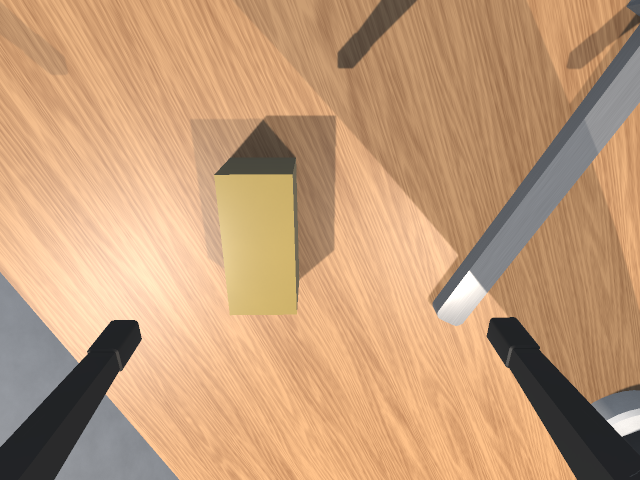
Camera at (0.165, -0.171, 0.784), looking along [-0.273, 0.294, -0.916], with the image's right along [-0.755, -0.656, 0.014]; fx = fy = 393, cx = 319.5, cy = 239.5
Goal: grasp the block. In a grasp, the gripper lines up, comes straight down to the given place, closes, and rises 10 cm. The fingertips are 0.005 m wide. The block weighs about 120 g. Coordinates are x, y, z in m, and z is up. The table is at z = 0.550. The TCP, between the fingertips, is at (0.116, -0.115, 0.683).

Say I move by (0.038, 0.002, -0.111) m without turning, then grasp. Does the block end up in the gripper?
Yes

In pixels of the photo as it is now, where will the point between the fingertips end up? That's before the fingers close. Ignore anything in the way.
(259, 170)

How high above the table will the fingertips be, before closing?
0.022 m

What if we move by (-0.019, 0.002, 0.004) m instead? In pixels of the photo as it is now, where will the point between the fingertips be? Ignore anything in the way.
(355, 371)

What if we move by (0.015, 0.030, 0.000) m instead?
(221, 361)

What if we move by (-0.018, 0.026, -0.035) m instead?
(306, 340)

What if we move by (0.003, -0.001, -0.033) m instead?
(311, 271)

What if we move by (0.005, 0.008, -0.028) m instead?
(291, 290)

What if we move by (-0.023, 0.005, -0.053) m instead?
(345, 292)

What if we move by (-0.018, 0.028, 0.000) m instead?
(301, 406)

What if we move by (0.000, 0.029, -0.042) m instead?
(270, 312)
